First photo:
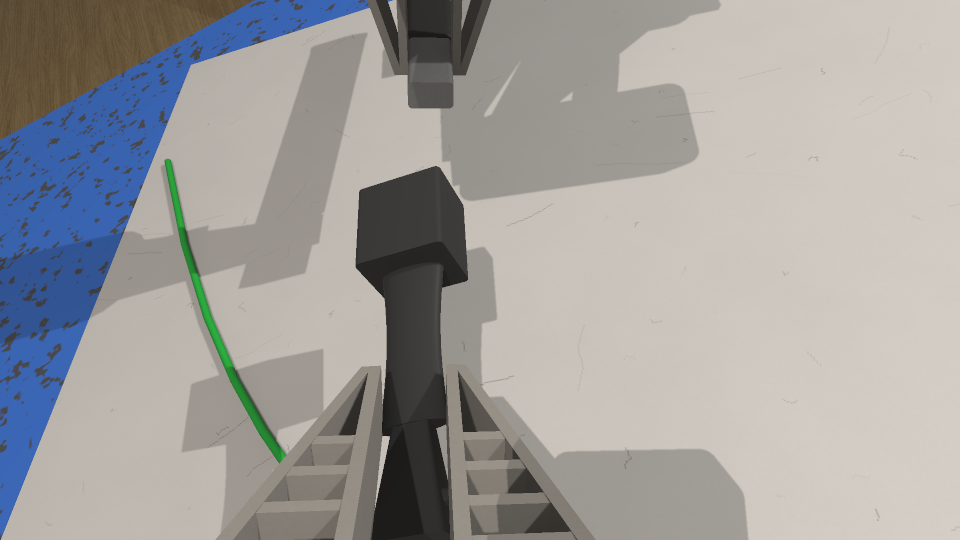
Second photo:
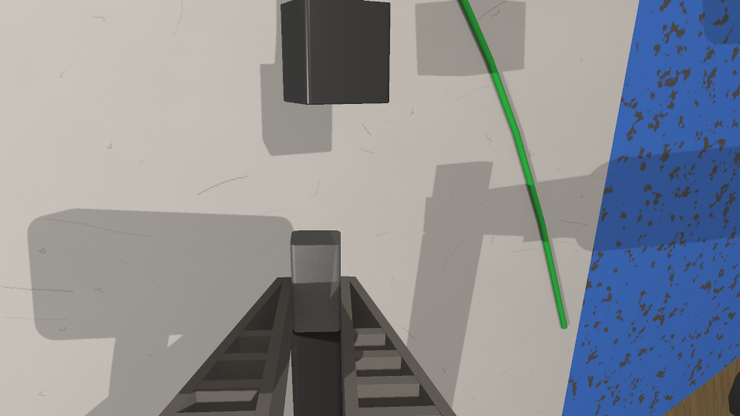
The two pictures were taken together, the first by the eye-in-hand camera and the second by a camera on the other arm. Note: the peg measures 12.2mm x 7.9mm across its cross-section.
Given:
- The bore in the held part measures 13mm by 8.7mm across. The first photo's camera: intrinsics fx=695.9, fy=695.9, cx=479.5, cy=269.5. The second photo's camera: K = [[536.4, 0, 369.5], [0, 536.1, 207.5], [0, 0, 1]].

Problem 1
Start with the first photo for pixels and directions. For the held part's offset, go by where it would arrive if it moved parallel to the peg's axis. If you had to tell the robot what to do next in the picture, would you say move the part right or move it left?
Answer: I'd say move it right.
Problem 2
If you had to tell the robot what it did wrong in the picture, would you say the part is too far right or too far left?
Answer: I'd say it's too far left.
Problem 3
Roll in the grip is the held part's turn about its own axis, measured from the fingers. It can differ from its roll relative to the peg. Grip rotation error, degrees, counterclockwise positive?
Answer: +23°
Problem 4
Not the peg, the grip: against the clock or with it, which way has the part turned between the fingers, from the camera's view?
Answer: against
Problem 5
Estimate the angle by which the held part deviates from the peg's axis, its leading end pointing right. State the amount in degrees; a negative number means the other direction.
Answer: -1
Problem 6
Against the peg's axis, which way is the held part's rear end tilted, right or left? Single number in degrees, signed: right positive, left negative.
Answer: 1
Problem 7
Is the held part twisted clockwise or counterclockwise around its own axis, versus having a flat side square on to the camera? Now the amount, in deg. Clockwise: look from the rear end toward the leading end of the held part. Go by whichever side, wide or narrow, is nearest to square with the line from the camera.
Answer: 25 degrees counterclockwise
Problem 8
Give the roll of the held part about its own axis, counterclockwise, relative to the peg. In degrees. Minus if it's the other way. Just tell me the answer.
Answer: 23
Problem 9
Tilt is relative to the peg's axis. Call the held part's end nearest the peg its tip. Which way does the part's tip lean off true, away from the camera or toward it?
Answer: Toward
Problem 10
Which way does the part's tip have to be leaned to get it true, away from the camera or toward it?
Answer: Away
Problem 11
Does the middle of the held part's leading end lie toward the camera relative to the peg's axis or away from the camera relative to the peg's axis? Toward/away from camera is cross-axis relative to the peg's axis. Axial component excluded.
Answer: Away
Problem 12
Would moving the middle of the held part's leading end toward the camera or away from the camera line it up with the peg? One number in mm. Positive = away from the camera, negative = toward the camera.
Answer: -10.0
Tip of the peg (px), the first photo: [430, 95]
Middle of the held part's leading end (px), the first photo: [412, 198]
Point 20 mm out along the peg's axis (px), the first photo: [431, 138]
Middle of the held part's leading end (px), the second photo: [335, 102]
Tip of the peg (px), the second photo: [315, 237]
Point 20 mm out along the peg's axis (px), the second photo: [314, 160]
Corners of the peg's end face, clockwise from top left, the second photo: [291, 230], [340, 230], [340, 244], [289, 245]
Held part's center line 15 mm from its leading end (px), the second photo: [335, 36]
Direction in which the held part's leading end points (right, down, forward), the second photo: [-0.01, 0.97, 0.24]
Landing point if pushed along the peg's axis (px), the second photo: [335, 220]
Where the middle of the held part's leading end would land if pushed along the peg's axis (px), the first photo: [413, 127]
